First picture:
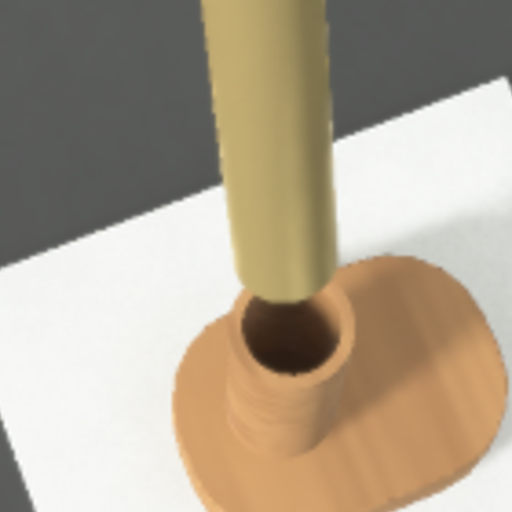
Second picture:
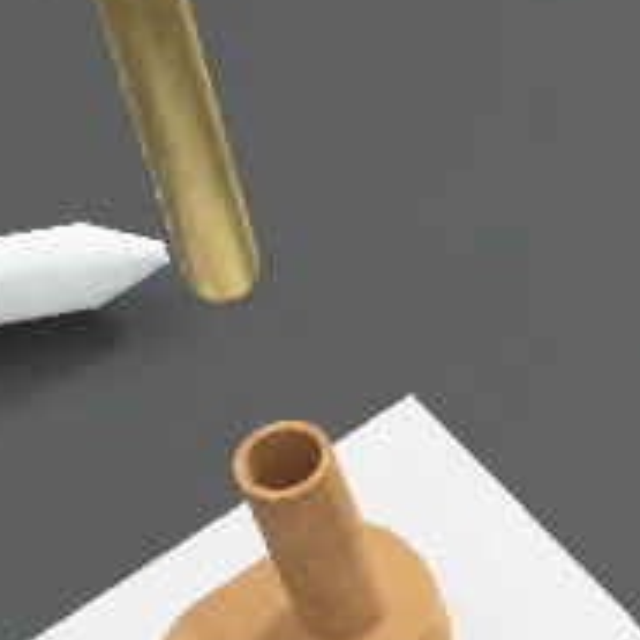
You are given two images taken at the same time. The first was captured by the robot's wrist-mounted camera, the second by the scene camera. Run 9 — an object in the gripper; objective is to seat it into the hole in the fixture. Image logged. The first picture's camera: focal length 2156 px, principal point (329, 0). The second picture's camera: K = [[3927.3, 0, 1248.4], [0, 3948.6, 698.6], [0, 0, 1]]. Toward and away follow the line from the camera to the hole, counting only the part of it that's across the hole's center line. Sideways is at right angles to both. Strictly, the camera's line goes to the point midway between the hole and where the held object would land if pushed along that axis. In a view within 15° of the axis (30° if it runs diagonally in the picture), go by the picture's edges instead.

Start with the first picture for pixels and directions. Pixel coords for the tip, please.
(285, 257)
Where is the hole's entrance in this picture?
(291, 326)
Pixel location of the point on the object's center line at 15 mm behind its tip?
(276, 152)
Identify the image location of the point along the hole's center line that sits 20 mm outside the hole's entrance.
(300, 266)
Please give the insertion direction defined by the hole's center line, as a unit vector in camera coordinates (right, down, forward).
[-0.05, 0.42, 0.91]
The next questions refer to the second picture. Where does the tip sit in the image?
(221, 266)
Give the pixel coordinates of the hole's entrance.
(283, 459)
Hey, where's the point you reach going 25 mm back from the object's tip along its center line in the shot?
(192, 169)
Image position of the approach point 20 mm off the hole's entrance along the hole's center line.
(240, 358)
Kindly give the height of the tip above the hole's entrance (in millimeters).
33
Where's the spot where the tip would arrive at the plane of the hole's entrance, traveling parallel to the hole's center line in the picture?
(292, 436)
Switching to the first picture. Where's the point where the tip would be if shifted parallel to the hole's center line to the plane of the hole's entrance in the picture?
(274, 358)
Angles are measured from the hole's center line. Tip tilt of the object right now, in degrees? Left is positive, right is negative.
-7°
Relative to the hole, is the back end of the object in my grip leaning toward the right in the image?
No
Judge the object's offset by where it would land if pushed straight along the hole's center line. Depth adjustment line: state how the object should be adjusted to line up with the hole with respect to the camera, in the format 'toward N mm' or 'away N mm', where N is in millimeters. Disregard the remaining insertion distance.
away 4 mm
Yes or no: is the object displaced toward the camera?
Yes
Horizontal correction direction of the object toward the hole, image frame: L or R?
R
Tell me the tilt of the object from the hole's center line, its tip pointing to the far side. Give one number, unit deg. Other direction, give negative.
-16
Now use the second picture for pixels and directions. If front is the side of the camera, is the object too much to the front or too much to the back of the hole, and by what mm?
Too much to the back, 3 mm.
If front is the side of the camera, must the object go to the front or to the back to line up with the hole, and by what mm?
To the front, 3 mm.
